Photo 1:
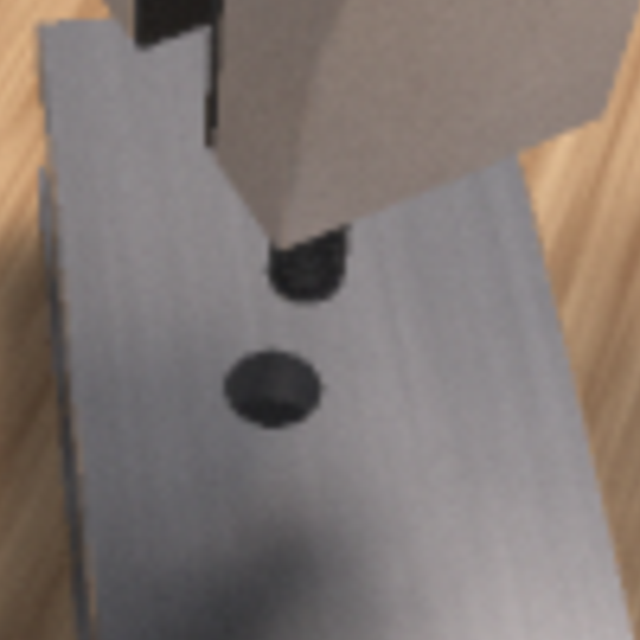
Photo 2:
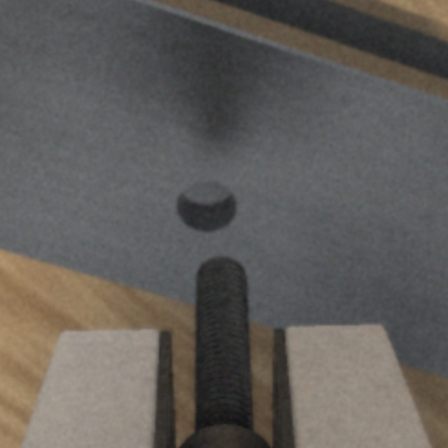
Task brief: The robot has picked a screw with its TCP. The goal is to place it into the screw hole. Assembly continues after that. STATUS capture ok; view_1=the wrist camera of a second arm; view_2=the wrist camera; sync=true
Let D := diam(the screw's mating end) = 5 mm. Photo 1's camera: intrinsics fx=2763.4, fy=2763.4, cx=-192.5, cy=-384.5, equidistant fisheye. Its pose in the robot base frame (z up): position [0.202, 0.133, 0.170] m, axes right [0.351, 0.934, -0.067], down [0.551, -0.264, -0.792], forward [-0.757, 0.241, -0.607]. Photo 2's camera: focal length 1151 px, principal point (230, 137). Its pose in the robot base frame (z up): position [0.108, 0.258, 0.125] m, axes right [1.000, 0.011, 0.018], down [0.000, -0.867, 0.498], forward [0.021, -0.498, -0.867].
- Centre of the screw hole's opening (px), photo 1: (273, 388)
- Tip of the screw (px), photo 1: (305, 275)
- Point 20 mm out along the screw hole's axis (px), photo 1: (291, 192)
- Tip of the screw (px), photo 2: (221, 275)
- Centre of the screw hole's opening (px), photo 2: (206, 207)
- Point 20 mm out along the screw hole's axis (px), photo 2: (207, 327)
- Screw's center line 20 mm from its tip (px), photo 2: (224, 424)
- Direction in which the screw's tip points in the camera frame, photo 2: [-0.02, -0.50, 0.87]
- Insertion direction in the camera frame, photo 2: [-0.02, -0.50, 0.87]
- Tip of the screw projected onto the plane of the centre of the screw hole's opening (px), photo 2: (219, 201)
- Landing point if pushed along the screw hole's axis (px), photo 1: (292, 399)
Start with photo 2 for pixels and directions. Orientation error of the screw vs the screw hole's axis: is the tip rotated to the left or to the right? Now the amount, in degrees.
0 degrees
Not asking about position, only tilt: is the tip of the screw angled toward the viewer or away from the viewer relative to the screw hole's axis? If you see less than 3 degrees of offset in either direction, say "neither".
neither
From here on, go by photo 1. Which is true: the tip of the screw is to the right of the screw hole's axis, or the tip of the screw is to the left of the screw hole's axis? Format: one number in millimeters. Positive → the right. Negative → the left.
1.3
